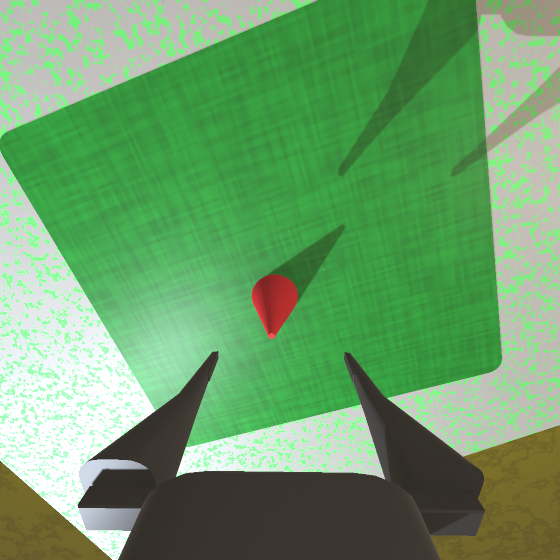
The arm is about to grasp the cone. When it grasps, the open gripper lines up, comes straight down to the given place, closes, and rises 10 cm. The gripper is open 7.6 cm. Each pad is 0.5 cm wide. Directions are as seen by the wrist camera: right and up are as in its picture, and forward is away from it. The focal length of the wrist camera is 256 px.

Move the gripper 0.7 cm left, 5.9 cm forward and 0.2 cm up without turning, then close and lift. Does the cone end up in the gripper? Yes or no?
No
